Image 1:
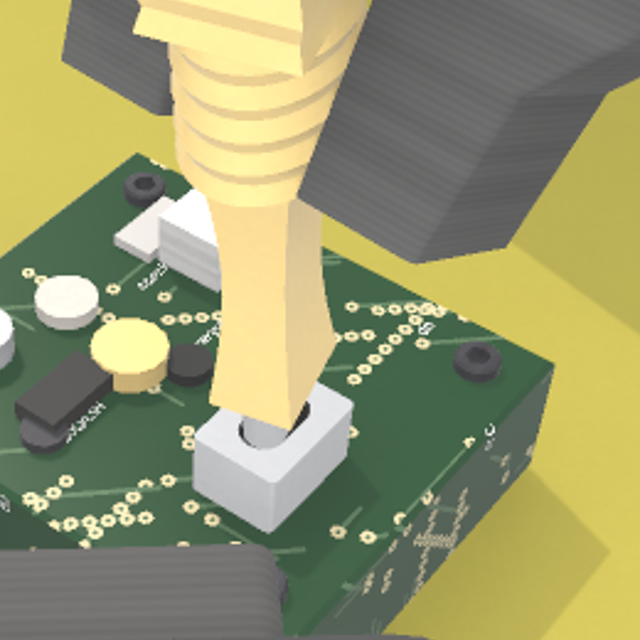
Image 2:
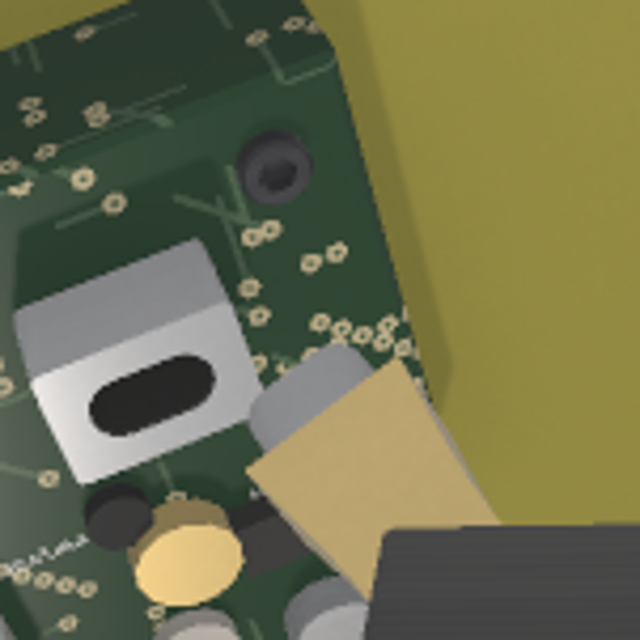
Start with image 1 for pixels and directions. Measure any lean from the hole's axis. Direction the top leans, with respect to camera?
Toward the camera.
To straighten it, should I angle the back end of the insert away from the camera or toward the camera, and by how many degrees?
Away from the camera, 6 degrees
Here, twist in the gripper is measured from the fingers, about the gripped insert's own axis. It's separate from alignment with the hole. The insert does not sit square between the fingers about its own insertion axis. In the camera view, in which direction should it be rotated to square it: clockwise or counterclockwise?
Clockwise
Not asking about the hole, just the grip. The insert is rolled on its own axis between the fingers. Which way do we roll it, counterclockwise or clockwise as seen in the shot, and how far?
Clockwise, 18°
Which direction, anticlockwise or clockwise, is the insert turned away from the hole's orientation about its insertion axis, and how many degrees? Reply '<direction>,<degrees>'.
anticlockwise,13
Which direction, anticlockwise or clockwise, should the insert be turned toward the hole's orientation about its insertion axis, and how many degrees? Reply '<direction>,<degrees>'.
clockwise,13
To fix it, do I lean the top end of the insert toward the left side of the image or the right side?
Right side
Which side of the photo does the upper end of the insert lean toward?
The left.
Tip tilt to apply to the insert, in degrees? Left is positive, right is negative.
+4°
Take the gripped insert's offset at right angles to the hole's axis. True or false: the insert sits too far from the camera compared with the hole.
False
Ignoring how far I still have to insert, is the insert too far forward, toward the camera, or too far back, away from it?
It's too far forward.
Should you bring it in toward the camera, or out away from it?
Out away from it
